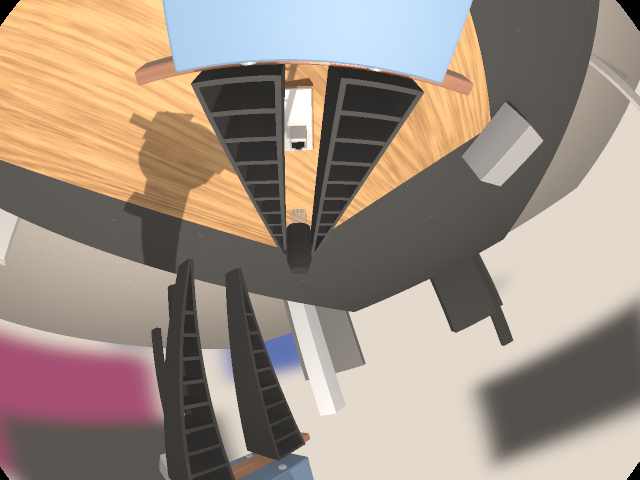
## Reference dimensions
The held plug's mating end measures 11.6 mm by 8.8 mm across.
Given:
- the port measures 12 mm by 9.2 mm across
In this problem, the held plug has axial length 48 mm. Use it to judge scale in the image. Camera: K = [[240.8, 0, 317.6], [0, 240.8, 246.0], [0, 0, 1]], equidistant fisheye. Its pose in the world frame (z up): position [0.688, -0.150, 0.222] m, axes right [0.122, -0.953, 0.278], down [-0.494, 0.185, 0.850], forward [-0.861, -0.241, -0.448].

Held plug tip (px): (298, 211)
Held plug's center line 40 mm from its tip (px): (299, 259)
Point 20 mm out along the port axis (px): (297, 158)
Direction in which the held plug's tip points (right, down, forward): [-0.06, -0.87, 0.48]
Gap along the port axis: 77.7 mm
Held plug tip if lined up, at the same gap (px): (295, 210)
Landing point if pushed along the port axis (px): (300, 146)

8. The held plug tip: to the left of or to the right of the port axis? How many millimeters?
Right, 2.2 mm

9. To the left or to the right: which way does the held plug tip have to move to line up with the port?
Left

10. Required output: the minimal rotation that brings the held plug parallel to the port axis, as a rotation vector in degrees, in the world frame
[-2, -1, 0]

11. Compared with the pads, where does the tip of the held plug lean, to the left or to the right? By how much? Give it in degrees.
0°

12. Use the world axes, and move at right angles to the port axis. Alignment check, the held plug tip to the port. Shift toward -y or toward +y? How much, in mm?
+y, 2.2 mm

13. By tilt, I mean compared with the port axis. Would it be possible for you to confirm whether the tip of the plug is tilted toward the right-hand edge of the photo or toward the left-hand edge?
It is tilted toward the left-hand edge.

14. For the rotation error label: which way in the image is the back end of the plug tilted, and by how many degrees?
Right, 2°

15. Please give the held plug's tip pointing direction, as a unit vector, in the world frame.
[0.01, -0.22, -0.98]

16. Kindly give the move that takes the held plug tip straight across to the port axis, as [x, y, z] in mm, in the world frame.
[1.5, 2.2, -0.5]
